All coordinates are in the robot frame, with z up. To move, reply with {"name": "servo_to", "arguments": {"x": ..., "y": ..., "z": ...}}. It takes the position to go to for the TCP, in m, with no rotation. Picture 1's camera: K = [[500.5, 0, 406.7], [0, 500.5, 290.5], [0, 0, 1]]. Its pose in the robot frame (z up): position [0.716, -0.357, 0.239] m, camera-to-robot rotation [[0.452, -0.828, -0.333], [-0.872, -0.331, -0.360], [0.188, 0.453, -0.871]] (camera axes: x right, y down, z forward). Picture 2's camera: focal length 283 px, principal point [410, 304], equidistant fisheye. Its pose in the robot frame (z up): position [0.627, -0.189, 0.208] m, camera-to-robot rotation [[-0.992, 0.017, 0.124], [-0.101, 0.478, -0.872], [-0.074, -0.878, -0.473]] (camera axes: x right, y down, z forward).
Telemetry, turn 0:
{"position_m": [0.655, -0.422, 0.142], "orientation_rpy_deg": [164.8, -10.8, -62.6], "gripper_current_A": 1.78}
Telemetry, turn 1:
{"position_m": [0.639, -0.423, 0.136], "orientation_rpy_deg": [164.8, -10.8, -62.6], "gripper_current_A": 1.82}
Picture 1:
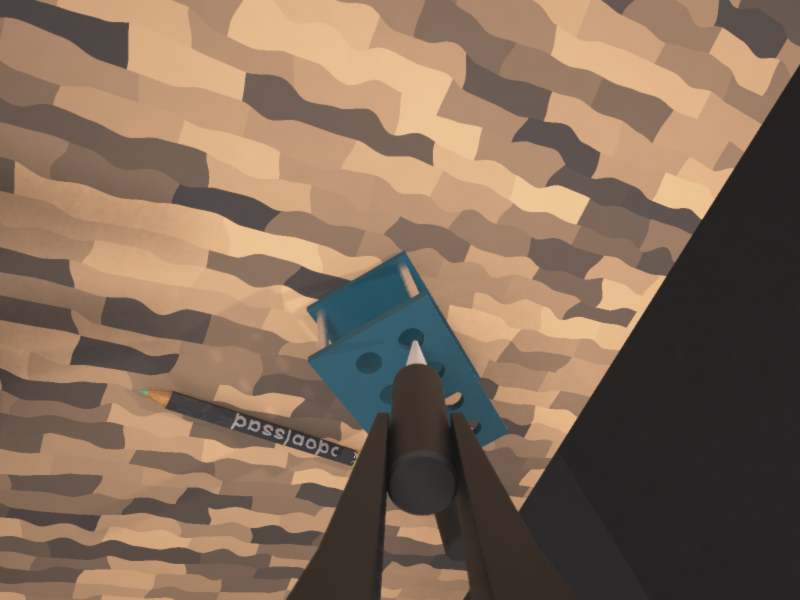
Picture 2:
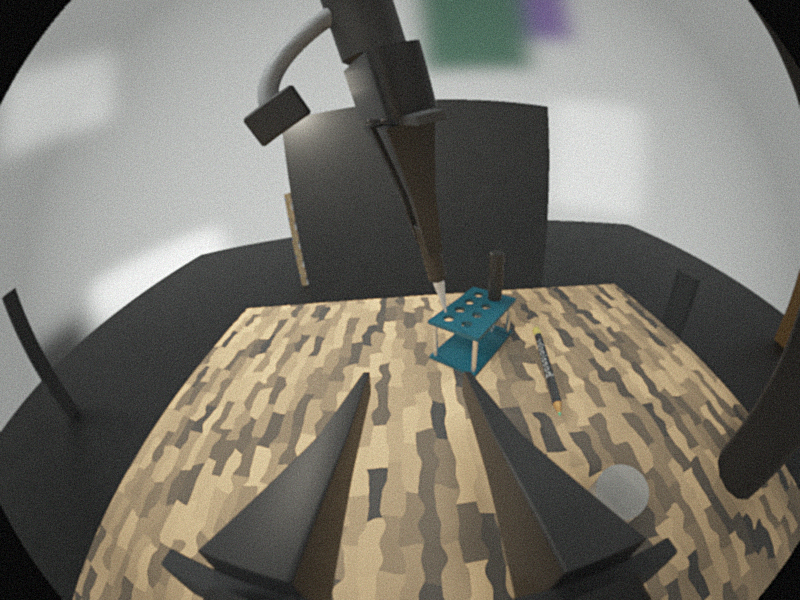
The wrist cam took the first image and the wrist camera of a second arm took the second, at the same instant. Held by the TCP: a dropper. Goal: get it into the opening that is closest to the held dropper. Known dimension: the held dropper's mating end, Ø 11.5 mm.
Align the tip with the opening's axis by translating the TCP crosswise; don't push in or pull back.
{"name": "servo_to", "arguments": {"x": 0.636, "y": -0.425, "z": 0.136}}
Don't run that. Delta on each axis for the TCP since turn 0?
[-0.016, -0.001, -0.006]
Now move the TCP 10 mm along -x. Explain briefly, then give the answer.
Now at [0.639, -0.423, 0.136]
Move by [-0.010, 0.000, 0.000]
x: 0.639 - 0.010 = 0.629
y: -0.423 + 0.000 = -0.423
z: 0.136 + 0.000 = 0.136
Answer: {"name": "servo_to", "arguments": {"x": 0.629, "y": -0.423, "z": 0.136}}
